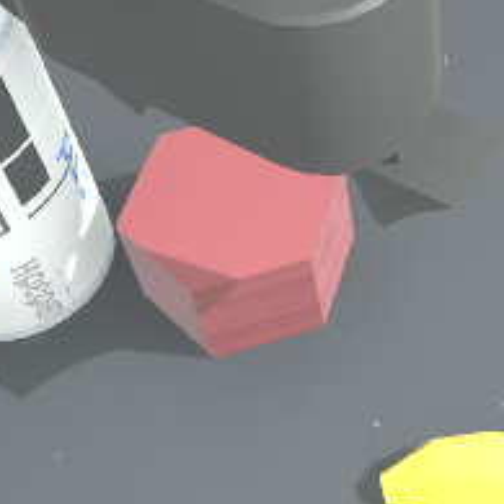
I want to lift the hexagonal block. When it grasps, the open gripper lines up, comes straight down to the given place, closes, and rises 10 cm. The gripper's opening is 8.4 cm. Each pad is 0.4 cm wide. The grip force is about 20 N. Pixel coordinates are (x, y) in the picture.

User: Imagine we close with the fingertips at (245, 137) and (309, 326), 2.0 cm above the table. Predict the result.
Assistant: It's held firmly, and lifts cleanly.
